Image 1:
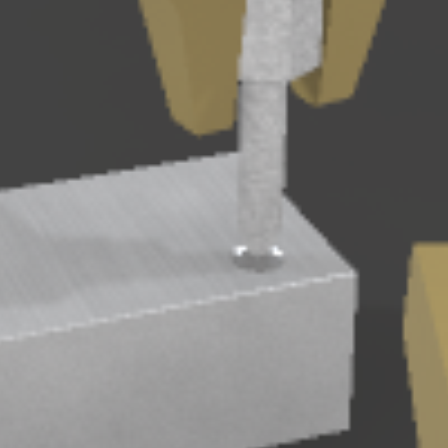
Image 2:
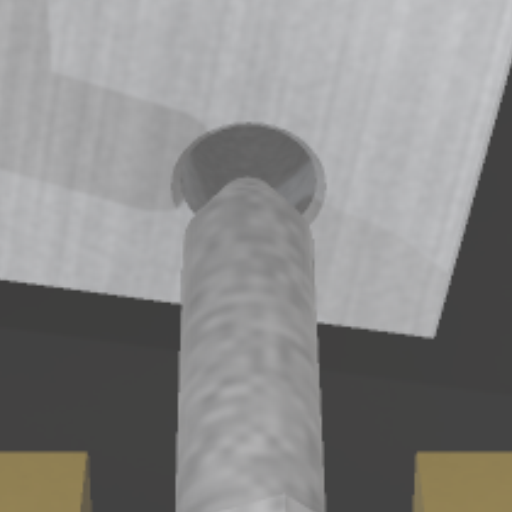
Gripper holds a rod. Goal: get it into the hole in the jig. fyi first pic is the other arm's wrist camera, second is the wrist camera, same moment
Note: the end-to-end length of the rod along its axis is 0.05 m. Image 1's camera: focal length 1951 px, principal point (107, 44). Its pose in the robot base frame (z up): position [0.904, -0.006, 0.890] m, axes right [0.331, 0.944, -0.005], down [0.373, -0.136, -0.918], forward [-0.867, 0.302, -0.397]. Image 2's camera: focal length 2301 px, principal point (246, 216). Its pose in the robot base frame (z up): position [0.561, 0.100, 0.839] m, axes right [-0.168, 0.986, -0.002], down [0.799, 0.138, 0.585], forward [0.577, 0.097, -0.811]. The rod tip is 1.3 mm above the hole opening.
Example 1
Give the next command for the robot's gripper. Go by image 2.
It's lined up and straight, so push it straight in.
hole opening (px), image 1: (258, 258)
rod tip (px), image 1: (258, 251)
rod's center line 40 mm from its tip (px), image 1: (266, 33)
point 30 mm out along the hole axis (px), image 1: (262, 97)
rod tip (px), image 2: (247, 199)
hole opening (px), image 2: (248, 187)
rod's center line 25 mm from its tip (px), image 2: (250, 483)
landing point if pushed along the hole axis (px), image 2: (247, 187)
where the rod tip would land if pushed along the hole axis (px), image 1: (257, 258)
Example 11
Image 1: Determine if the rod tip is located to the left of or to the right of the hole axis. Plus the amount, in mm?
0.0 mm
